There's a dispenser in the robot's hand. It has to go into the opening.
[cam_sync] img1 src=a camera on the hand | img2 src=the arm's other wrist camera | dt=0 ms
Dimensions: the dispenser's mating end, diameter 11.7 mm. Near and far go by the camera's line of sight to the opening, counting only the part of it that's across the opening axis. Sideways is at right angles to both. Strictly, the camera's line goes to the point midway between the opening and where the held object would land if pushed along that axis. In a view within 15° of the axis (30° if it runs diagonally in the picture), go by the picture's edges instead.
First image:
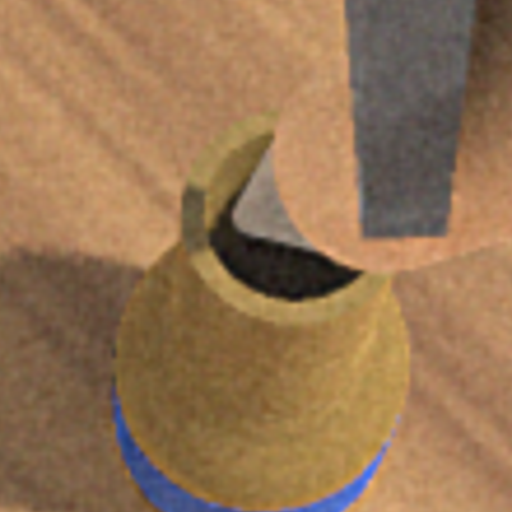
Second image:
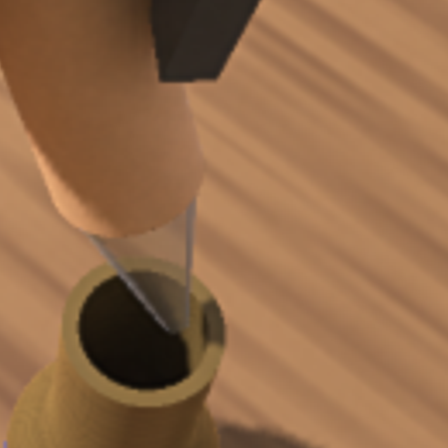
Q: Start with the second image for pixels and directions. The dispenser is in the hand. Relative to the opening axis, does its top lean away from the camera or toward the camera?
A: away

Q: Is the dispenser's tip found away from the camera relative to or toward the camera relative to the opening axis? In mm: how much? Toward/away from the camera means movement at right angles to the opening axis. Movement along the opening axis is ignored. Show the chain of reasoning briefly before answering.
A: The second image: bottom at x=175, y=322, opening at x=143, y=329
The first image: bottom at x=249, y=216, opening at x=294, y=214
Let g be the gap along the axis, d the offset away from the second image's camera, and s the offset to the right in the second image
s ≈ 2.7 mm
In the second image it looks 1.4 mm out along the axis: 0.38 g + 0.92 d - 0.02 s = 1.4
In the first image it looks -0.8 mm out along the axis: 0.33 g - 0.93 d + 0.14 s = -0.8
Solving: g = 0.4 mm, d = 1.4 mm
=> away, 1.4 mm

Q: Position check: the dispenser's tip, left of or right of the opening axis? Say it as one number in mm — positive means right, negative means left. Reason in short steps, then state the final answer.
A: Bottom at x=175, y=322, opening at x=143, y=329
Gap along the axis ≈ 0.5 mm
Pushed straight in, it lands at x=175, y=324
Its miss has a component of 29.6 px right
Scale that way ≈ 10.84 px/mm
Offset = 29.6 / 10.84 = 2.7 mm
=> 2.7
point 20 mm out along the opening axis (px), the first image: x=318, y=106
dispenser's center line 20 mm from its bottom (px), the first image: x=352, y=172
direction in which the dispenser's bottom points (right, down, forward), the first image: [-0.32, 0.10, 0.94]
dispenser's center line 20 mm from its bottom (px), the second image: x=135, y=202
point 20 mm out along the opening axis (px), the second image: x=166, y=241
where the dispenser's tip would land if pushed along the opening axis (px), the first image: x=249, y=219

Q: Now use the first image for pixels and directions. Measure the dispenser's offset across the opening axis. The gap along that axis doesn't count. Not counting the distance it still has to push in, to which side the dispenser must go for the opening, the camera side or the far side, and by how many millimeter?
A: To the far side, 0.9 mm.

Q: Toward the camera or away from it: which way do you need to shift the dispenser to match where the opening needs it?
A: Away
